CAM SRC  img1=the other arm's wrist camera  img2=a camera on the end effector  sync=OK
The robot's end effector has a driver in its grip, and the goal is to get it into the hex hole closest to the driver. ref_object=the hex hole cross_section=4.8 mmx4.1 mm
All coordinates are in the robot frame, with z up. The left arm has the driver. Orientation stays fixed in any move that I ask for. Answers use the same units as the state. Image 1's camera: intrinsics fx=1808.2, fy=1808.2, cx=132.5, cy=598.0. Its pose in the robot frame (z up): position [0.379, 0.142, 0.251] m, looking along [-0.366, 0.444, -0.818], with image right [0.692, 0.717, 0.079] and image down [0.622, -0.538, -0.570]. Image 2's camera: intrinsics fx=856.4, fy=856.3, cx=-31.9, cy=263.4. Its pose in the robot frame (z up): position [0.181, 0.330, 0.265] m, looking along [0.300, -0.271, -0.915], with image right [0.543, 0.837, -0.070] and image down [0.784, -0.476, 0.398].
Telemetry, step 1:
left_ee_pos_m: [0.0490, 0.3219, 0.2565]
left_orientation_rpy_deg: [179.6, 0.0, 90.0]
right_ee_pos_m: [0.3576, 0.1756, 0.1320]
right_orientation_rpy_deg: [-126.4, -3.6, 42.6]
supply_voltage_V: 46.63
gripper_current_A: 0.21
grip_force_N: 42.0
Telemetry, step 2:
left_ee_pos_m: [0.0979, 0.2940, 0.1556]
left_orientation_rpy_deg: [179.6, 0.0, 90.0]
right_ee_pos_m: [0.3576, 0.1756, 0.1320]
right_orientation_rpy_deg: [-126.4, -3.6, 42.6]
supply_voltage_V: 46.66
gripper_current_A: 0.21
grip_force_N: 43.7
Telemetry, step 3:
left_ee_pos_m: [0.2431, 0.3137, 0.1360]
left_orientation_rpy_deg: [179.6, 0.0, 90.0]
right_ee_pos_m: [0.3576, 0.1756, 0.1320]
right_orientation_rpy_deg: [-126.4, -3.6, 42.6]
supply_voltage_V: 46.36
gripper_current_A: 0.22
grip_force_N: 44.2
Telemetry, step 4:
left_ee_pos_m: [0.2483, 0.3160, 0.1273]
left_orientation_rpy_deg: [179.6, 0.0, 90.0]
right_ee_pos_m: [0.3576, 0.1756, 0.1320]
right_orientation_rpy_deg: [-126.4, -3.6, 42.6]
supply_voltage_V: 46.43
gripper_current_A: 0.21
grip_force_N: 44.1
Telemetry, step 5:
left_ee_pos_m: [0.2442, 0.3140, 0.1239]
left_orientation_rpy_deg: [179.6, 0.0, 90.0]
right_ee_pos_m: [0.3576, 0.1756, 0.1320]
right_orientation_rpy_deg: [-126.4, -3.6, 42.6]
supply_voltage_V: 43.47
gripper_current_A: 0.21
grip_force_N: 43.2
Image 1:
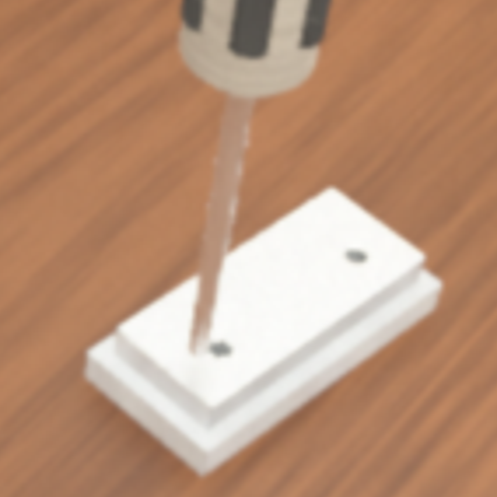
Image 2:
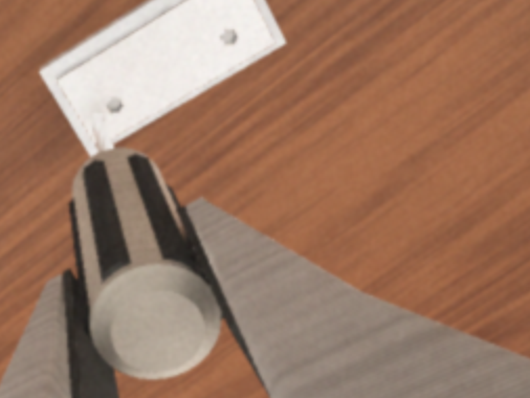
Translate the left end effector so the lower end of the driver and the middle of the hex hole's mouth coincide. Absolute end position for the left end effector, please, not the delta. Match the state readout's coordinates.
[0.2443, 0.3202, 0.1205]
